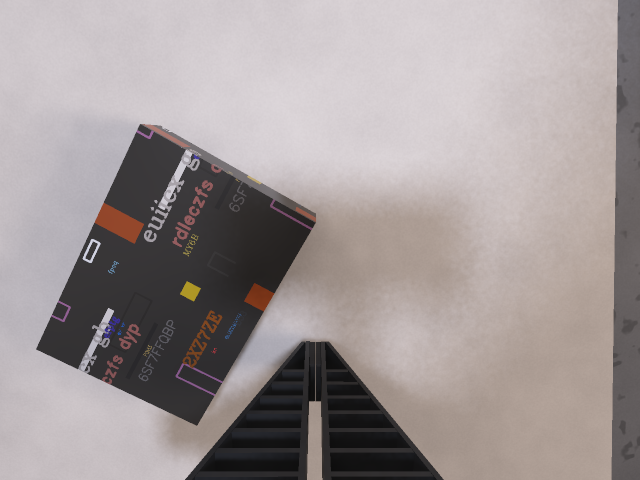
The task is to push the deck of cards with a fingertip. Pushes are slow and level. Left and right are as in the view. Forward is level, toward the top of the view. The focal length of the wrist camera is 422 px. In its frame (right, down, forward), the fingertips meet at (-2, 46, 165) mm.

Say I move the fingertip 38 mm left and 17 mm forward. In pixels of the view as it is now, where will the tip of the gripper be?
(215, 318)

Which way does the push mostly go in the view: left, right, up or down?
left

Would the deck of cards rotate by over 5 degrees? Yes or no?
Yes
